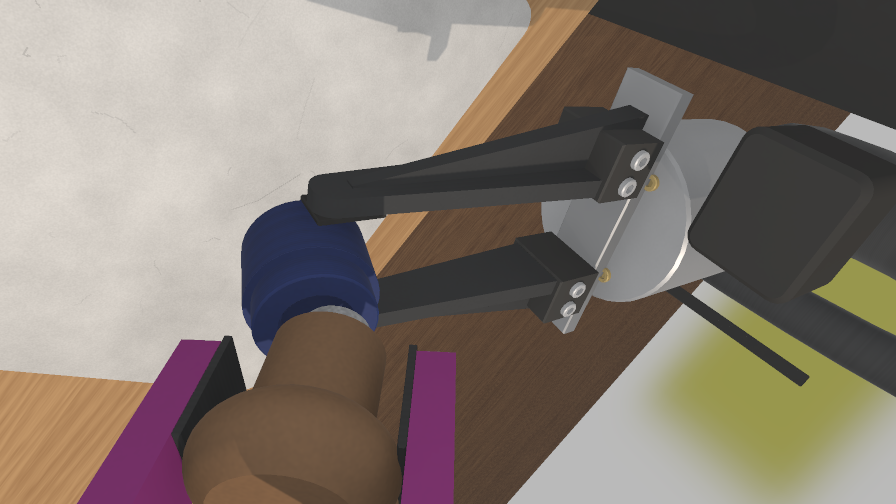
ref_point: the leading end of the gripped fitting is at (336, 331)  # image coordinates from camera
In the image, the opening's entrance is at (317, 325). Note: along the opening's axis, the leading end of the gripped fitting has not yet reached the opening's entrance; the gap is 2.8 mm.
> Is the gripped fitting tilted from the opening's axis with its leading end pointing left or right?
right

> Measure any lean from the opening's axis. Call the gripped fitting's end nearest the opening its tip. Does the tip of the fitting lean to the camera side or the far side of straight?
It leans to the far side, by 2°.

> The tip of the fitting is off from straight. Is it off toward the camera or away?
away

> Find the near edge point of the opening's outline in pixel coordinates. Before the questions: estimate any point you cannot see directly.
(312, 297)

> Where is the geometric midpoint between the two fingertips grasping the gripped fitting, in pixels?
(325, 369)

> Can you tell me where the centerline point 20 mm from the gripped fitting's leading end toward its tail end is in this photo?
(309, 423)

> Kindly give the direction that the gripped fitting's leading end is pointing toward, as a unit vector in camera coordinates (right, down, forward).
[0.03, -0.57, 0.82]

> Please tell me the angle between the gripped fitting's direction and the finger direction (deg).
0

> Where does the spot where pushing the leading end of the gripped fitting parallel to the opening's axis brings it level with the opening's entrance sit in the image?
(334, 321)
